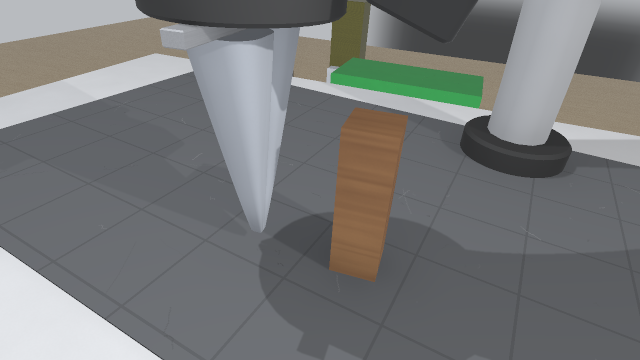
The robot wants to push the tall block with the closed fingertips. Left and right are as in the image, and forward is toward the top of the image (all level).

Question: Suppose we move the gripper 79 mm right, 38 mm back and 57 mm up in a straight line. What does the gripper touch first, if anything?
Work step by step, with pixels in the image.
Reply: Path of the gripper's tip: (258, 230) to (424, 193)
Height above the table: 10 mm to 67 mm
After 45 mm, a finger hits the tall block at (345, 122).
Answer: The tall block
